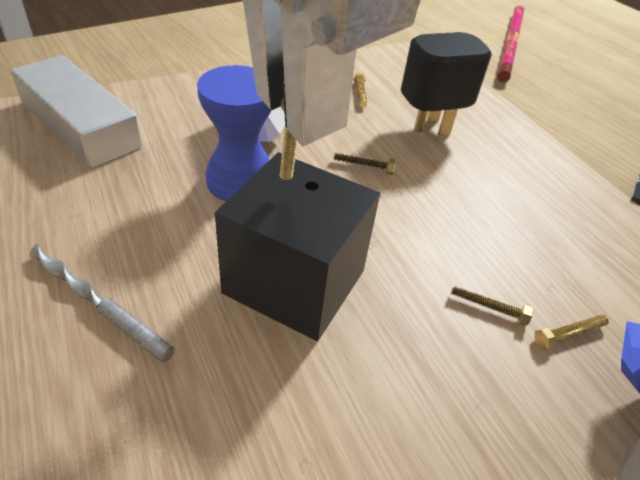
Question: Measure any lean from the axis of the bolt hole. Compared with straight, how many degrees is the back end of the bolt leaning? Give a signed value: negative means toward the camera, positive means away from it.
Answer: -5°

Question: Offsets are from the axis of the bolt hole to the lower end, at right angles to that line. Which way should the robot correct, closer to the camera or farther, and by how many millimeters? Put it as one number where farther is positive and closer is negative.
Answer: +3.7 mm

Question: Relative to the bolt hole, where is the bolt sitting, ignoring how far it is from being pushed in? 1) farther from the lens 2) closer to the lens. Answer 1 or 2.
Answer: 2

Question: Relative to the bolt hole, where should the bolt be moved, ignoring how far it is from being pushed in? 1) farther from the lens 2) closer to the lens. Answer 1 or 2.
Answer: 1

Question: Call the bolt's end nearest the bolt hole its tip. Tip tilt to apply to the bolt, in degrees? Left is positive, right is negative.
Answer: -3°

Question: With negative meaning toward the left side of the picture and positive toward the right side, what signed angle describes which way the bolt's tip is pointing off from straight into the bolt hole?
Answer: -3°

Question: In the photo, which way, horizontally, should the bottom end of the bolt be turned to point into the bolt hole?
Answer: Right

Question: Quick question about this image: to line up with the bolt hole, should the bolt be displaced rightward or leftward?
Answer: It should be displaced rightward.
